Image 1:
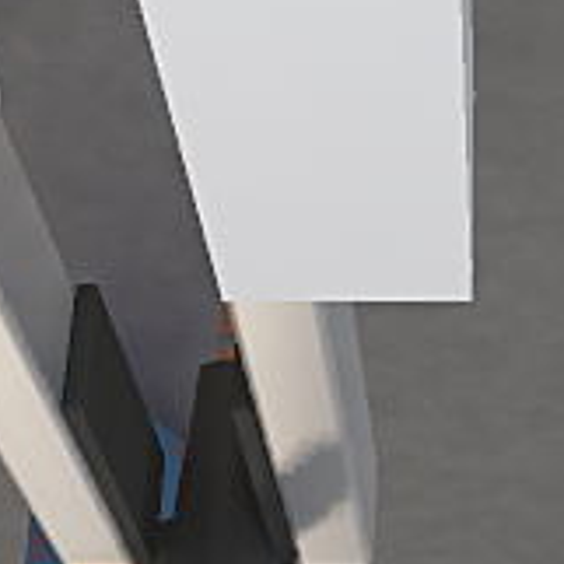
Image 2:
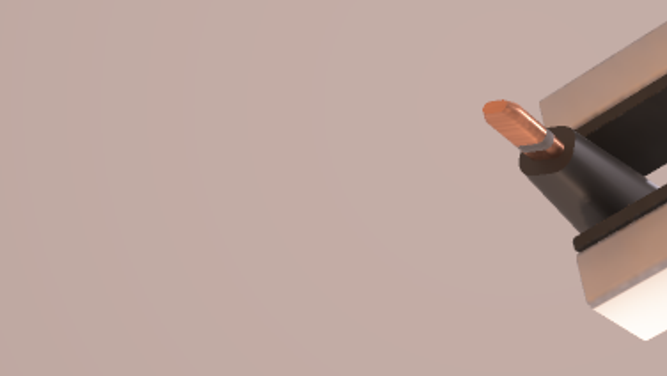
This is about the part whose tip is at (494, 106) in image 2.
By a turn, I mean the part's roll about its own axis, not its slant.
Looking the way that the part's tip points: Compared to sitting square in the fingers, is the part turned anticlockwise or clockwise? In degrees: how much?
23° anticlockwise
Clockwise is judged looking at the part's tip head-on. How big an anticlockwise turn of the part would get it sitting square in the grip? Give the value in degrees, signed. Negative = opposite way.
23
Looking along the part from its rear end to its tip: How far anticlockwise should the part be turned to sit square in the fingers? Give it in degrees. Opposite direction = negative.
-23
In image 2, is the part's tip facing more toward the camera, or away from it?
Toward
